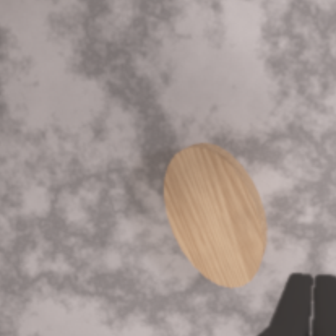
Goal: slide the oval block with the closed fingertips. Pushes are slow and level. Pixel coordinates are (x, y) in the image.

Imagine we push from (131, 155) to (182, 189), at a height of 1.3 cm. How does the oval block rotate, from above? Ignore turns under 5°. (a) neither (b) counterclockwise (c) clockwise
a
